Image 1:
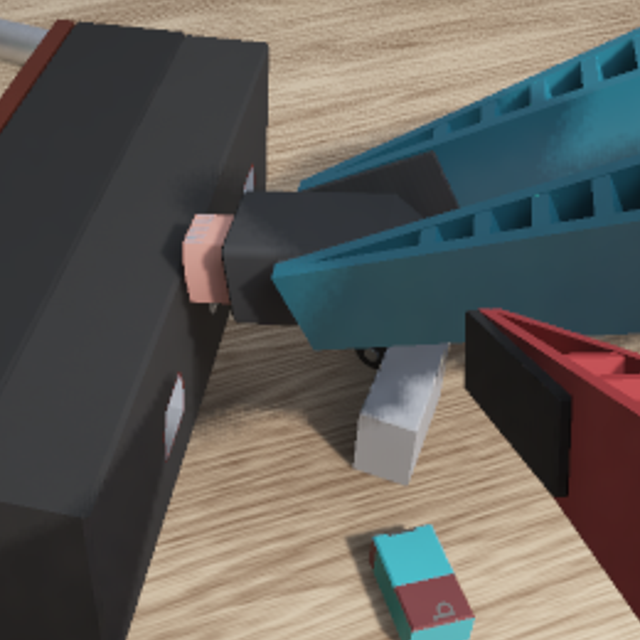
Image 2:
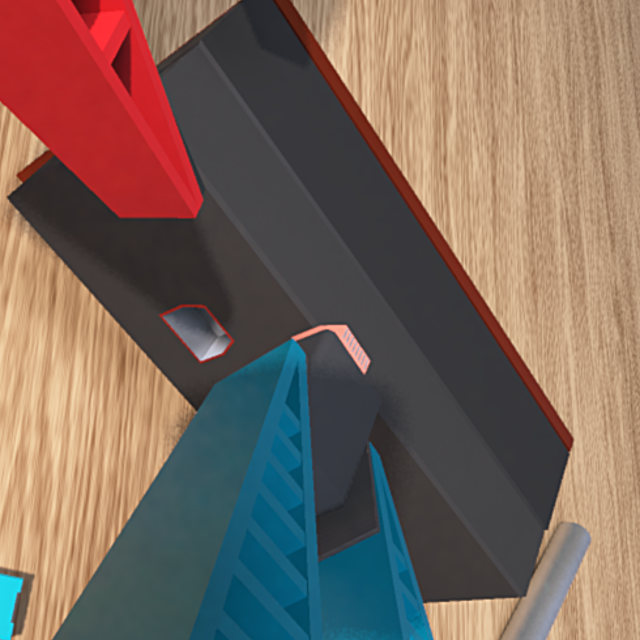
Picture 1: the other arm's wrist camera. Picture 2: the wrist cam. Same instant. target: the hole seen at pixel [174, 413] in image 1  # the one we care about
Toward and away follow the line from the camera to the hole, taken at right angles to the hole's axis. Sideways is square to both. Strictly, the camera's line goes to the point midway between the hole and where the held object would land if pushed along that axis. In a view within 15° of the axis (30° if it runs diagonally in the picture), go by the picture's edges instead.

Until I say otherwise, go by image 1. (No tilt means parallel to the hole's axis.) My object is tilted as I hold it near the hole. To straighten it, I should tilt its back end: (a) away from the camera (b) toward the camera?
a

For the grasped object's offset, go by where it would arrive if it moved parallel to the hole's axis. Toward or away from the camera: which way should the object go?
Away from the camera

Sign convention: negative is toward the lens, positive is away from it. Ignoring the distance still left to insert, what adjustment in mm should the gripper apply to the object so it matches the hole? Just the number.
11.2

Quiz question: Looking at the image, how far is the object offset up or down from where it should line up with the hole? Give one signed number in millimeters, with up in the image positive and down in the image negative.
+31.4 mm

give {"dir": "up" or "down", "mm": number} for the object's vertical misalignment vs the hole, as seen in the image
{"dir": "up", "mm": 31.4}

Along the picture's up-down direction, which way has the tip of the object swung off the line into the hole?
Downward
